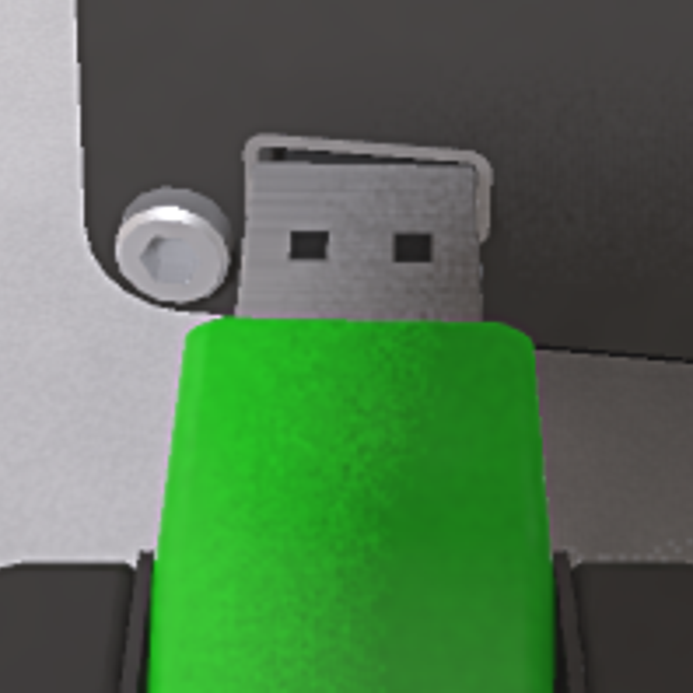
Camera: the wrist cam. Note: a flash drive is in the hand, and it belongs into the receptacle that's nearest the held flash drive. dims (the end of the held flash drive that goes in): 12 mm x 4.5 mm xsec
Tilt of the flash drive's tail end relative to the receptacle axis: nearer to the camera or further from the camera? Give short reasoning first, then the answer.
If it were straight, the flash drive would be seen about 41° from end-on
It's seen about 45° from end-on
Its tail end leans 45 - 41 = 4° further from the camera, so its tip points nearer to the camera
So: further
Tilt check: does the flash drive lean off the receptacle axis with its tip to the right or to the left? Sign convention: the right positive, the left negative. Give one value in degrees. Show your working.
Tip at (363, 193)
20 mm back along its center line: (355, 552)
If it were straight, that would be at (316, 522)
The difference has a component of 42.1 px to the right
At about 23.25 px/mm, that's 42.1 / 23.25 = 1.8 mm
Its tail end leans asin(1.8 / 20) = 5° that way, so its tip points to the left
So: -5
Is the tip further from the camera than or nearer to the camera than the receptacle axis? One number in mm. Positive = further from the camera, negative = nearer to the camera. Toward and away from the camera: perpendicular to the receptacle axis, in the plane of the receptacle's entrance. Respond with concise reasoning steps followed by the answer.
Tip at (363, 193), receptacle at (366, 190)
Gap along the axis ≈ 3.8 mm
Pushed straight in, it lands at (369, 145)
Its miss has a component of 45.1 px nearer to the camera
Scale that way ≈ 14.65 px/mm
Offset = 45.1 / 14.65 = 3.1 mm
So: -3.1
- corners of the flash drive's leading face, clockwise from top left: (251, 159), (475, 162), (473, 226), (253, 222)
